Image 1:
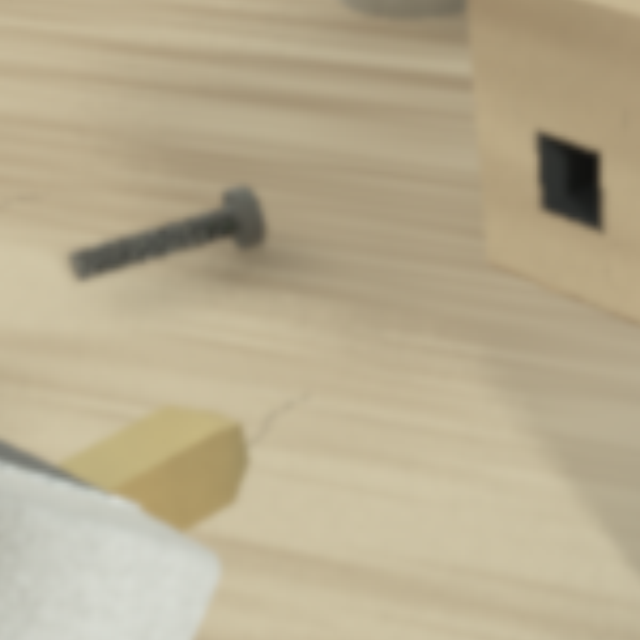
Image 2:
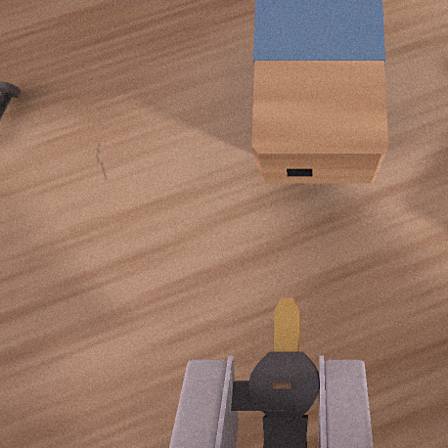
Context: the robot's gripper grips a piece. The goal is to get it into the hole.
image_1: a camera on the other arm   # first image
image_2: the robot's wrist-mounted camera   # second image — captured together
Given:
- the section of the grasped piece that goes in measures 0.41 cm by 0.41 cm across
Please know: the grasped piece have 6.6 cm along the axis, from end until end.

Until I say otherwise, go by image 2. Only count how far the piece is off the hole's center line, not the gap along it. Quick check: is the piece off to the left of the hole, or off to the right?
It's off to the left.

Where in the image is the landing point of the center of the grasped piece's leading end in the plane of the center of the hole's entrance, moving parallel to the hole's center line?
(288, 182)

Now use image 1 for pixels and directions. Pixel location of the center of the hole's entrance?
(569, 181)

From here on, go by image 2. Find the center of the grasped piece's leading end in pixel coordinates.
(287, 298)

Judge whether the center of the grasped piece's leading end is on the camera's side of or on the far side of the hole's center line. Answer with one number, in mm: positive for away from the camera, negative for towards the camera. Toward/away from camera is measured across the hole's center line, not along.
6.0

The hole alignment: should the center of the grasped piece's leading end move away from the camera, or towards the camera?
towards

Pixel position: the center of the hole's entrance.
(299, 172)

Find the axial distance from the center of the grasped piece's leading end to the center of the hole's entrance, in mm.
22.1

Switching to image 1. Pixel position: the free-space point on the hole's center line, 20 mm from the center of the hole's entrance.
(280, 327)

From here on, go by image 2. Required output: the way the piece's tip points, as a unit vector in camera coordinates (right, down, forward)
[0.00, -0.95, 0.32]

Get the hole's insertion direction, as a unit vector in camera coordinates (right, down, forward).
[0.00, -0.94, 0.34]

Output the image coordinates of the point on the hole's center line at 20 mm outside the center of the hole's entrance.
(299, 282)

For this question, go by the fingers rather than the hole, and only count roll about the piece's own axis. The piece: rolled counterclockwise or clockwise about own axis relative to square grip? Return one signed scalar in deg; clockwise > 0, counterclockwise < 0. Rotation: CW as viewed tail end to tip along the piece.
-2

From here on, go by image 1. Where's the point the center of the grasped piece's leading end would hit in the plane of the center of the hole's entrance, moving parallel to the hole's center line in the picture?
(545, 269)

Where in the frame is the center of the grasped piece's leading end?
(232, 436)

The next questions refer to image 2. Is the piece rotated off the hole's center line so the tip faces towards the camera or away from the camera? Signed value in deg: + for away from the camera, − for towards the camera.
-1

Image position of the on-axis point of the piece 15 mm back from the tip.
(286, 387)

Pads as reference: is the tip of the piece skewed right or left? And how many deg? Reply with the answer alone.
0 deg

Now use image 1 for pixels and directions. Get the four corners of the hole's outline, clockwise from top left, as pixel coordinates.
(534, 128), (600, 151), (604, 234), (540, 210)
